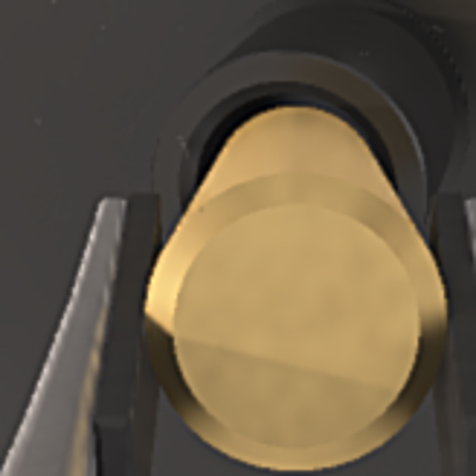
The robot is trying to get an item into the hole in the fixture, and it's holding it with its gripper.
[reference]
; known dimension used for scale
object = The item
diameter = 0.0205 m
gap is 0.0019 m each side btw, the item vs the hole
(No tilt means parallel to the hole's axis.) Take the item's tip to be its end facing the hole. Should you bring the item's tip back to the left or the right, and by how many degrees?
The right, 9°
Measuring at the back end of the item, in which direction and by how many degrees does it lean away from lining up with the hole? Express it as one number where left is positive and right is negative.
-9°
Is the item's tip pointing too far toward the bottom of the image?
Yes
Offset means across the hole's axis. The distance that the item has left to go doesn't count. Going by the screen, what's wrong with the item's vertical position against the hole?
It's high
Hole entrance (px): (286, 190)
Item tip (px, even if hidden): (296, 189)
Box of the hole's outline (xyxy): [193, 96, 381, 281]
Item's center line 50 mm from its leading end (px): (296, 231)
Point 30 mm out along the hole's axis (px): (240, 255)
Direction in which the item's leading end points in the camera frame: [0.00, -0.11, 0.99]
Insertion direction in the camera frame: [0.17, -0.27, 0.95]
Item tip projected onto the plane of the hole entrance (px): (301, 181)
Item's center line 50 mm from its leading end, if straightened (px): (212, 309)
